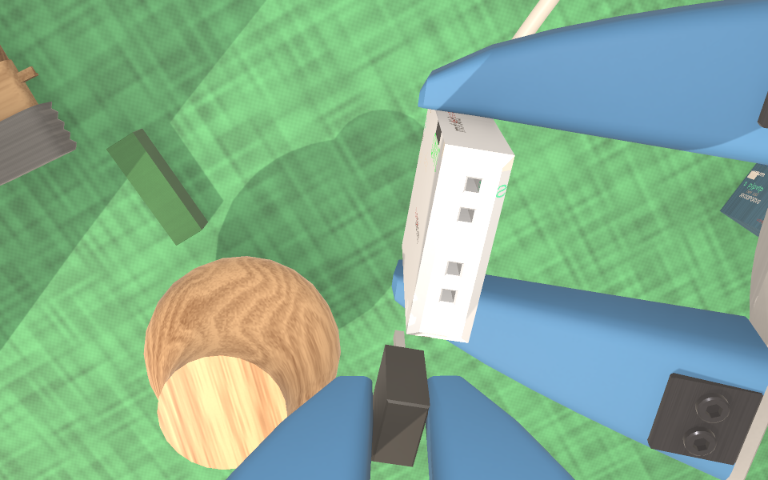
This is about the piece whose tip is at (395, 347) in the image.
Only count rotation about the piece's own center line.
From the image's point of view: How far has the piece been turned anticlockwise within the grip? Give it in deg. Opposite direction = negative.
-12
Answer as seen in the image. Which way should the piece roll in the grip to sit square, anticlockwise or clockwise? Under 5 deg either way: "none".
anticlockwise
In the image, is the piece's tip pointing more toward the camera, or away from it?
away
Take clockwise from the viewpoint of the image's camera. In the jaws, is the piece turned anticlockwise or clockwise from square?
clockwise
